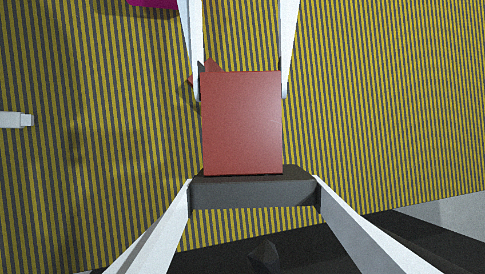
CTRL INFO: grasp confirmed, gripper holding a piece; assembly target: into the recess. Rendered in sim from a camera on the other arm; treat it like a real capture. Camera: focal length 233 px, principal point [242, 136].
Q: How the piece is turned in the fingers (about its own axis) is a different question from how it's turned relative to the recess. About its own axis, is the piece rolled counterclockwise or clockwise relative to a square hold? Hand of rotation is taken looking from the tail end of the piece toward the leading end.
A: Counterclockwise
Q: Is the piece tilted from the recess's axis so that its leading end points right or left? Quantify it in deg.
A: 0°
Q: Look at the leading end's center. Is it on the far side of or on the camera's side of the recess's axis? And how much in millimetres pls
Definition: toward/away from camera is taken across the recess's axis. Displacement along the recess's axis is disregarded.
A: Can't tell exactly from this view: probably between 9.0 mm to the camera's side and 6.0 mm to the far side. I'd look again from closer, or from another side.
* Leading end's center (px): [242, 170]
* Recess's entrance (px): [243, 171]
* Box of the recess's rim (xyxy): [202, 167, 283, 177]
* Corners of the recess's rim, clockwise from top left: [208, 169], [276, 167], [283, 175], [202, 177]
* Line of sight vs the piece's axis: 78°
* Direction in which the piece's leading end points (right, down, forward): [0.03, 1.00, 0.06]
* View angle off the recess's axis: 78°
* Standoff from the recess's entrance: 0.9 mm
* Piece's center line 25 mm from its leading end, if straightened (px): [241, 136]
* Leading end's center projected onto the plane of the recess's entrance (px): [242, 172]
